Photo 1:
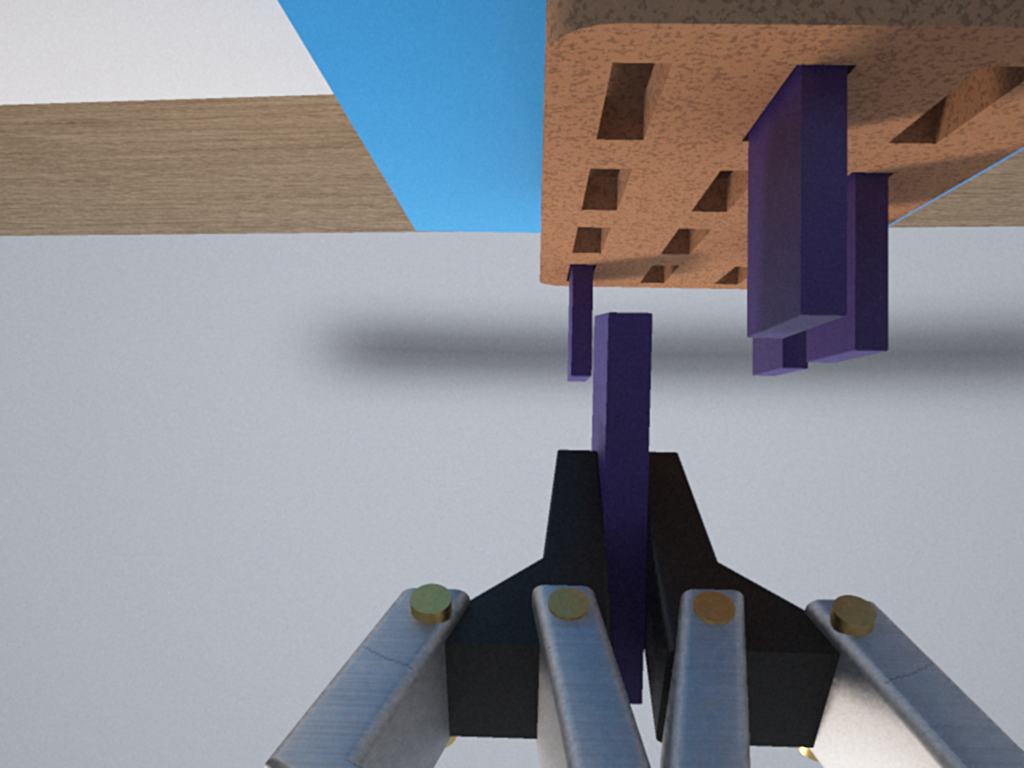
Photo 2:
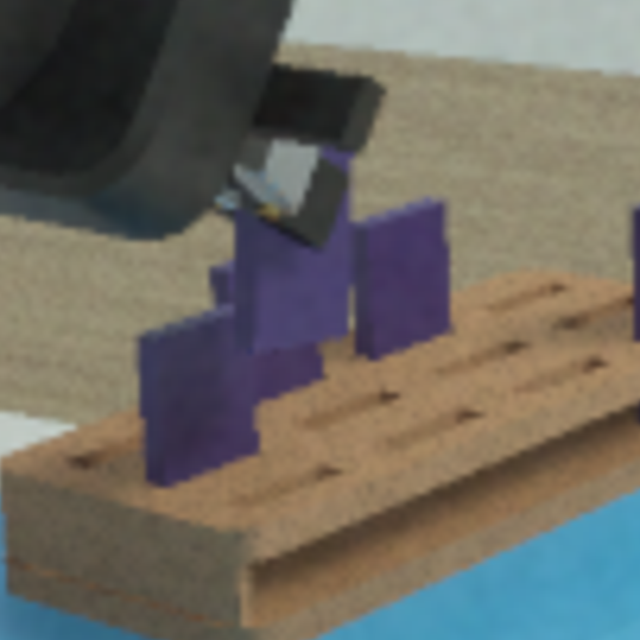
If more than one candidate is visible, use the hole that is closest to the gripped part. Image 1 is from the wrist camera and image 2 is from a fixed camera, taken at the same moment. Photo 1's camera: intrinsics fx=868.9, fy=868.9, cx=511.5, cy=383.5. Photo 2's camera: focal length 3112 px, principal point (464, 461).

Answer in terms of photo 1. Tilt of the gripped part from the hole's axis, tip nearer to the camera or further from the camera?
Nearer
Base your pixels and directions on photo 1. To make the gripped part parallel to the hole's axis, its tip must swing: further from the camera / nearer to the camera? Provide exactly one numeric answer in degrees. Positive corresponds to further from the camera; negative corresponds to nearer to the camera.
6
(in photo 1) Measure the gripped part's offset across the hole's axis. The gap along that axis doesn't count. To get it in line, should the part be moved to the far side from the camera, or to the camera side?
To the camera side, 4.0 mm.
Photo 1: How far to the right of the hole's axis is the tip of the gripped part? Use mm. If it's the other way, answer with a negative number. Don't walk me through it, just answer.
-0.9
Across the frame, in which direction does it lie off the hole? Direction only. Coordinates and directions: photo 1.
left
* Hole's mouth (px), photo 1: (629, 105)
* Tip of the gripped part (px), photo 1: (620, 314)
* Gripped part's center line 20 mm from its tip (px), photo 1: (617, 453)
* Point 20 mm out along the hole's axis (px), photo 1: (627, 248)
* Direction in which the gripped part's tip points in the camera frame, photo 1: [0.02, -1.00, -0.06]
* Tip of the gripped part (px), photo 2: (292, 343)
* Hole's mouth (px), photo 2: (284, 487)
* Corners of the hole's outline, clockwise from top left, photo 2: (220, 503), (319, 464), (346, 470), (247, 511)
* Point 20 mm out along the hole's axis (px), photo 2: (278, 390)
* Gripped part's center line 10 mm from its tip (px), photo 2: (293, 292)
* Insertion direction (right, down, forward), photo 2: [0.04, 0.95, 0.32]
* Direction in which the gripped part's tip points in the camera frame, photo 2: [-0.03, 0.97, 0.24]
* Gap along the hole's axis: 28.7 mm
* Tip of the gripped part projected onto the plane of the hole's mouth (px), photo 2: (300, 481)
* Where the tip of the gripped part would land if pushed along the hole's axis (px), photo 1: (623, 116)
